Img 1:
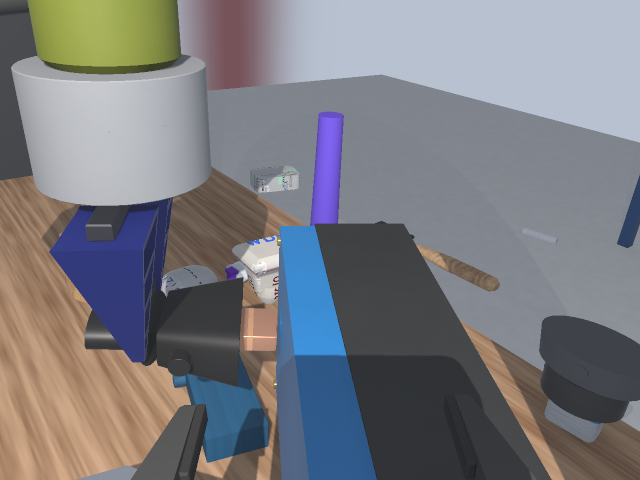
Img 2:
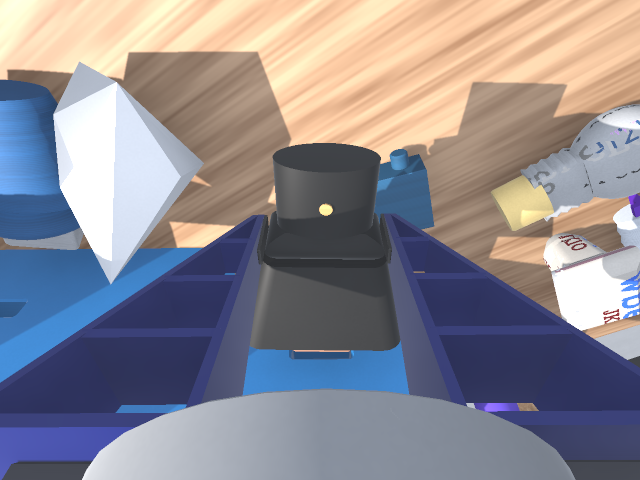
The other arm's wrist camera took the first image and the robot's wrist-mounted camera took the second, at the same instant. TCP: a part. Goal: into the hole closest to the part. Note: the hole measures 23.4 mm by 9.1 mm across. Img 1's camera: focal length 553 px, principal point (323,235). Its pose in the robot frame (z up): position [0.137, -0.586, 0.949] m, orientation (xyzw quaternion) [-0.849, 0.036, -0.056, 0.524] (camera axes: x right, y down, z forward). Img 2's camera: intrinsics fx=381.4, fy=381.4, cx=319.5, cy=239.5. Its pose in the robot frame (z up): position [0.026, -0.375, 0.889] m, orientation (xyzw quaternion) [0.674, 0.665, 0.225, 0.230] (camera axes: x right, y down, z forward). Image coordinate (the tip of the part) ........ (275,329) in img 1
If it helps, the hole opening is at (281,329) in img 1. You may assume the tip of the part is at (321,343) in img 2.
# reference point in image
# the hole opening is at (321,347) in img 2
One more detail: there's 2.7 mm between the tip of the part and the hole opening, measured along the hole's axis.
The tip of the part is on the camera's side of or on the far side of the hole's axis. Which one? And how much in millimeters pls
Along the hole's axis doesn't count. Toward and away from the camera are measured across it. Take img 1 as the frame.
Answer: Far side, 0.1 mm
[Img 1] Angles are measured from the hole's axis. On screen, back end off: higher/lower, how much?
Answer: Higher, 3°
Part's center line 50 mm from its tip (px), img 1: (164,326)
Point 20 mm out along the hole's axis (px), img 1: (238,330)
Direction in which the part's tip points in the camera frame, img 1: [0.99, 0.05, 0.13]
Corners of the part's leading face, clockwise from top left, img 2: (295,334), (348,335), (349,352), (294,351)
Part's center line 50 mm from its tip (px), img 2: (324,247)
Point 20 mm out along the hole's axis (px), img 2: (320,313)
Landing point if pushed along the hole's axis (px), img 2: (321,347)
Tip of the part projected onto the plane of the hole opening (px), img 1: (281,329)
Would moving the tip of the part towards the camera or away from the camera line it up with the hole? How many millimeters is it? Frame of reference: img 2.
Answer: Away, 0.1 mm
